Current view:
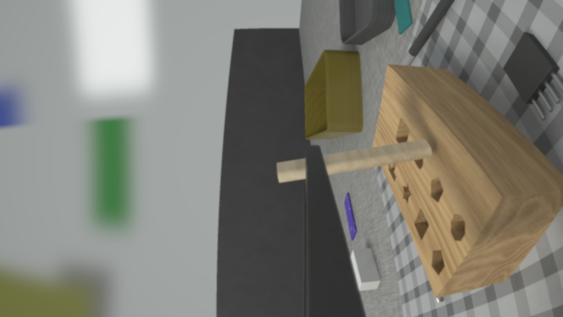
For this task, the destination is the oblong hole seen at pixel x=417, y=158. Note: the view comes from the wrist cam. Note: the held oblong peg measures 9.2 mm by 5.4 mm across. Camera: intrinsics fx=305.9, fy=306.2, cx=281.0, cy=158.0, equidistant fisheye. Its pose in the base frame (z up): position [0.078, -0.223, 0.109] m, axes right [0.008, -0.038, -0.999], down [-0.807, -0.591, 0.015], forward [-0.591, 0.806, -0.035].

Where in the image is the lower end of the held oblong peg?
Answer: (427, 148)
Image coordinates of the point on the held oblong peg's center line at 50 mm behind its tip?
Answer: (307, 168)
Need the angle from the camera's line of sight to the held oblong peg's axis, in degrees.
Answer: 66.2 degrees
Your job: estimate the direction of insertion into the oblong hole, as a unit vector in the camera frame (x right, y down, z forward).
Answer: [1.00, -0.02, 0.04]
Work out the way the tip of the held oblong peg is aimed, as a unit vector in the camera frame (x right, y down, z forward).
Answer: [0.99, -0.16, -0.06]
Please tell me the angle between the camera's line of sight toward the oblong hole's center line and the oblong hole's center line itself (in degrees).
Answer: 62.4 degrees
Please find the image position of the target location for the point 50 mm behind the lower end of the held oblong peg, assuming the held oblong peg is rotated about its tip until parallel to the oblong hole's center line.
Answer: (306, 149)
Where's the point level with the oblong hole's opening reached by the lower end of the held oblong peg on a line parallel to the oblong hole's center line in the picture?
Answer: (434, 148)
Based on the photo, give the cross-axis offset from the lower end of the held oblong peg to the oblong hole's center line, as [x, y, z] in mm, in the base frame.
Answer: [-12.8, 9.9, 0.0]
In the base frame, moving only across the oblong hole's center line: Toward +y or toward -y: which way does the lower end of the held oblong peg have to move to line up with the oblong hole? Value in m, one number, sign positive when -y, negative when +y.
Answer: -0.0099
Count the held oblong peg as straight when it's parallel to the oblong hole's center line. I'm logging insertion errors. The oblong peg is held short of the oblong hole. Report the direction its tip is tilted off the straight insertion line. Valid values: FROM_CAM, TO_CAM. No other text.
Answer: TO_CAM
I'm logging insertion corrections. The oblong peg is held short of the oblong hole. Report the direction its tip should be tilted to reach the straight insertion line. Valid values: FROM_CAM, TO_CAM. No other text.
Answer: FROM_CAM
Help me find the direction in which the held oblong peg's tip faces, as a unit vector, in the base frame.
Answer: [0.17, 0.01, -0.99]
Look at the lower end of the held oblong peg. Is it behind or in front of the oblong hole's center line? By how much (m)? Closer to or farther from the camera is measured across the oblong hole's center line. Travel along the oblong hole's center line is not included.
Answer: in front, 0.0155 m
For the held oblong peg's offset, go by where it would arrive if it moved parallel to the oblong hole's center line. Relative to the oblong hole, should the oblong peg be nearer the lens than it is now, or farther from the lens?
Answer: Farther
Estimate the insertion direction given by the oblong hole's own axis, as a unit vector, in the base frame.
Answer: [0.00, 0.00, -1.00]
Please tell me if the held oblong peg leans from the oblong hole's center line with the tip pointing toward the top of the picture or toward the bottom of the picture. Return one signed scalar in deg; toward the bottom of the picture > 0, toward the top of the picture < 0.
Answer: -8.3
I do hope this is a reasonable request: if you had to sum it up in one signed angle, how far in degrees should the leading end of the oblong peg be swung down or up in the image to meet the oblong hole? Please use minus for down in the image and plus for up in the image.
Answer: -8.3°
